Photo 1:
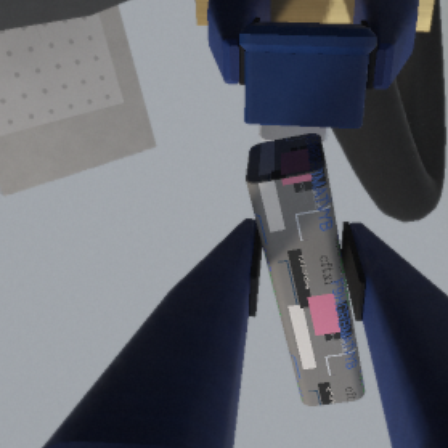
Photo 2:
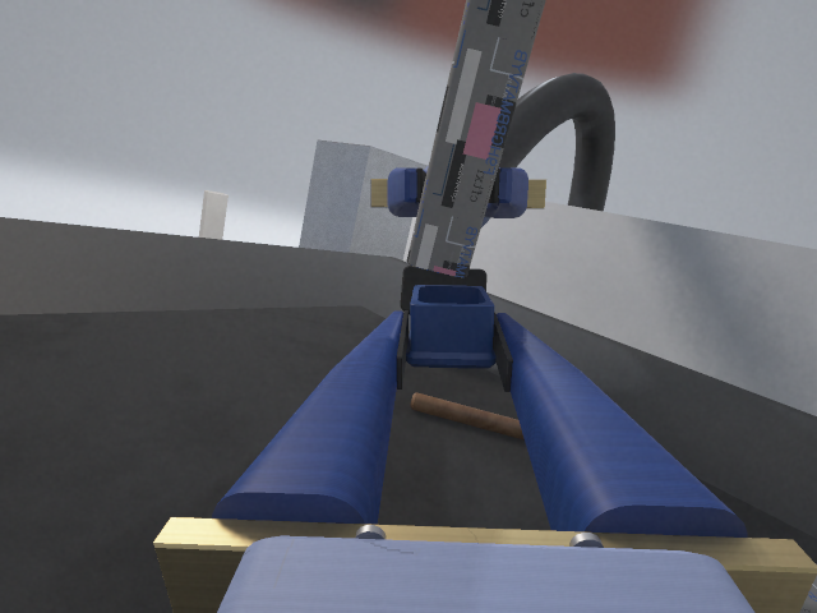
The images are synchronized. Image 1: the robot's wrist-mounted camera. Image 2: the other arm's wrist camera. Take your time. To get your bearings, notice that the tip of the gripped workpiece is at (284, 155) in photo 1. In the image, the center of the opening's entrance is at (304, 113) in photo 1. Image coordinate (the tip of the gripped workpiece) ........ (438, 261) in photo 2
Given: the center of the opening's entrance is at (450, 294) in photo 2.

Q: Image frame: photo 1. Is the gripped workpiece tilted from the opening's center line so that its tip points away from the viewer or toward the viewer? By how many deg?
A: 8° toward
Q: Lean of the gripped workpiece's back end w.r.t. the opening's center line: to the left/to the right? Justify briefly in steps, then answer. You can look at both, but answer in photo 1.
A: Tip at (284, 155)
50 mm back along its center line: (312, 289)
If it were straight, that would be at (279, 301)
The difference has a component of 33.2 px to the right
At about 2.96 px/mm, that's 33.2 / 2.96 = 11.2 mm
Its back end leans asin(11.2 / 50) = 13° that way, so its tip points to the left
Answer: Right
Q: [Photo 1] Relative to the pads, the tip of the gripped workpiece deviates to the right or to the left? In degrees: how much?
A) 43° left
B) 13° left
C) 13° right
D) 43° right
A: B
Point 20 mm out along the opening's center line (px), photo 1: (300, 179)
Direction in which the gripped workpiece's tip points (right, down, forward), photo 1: [-0.21, -0.86, -0.47]
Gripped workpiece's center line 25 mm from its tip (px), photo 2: (454, 198)
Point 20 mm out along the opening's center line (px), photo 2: (451, 244)
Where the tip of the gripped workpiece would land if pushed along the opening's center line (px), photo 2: (437, 293)
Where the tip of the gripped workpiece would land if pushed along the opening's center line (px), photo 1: (286, 112)
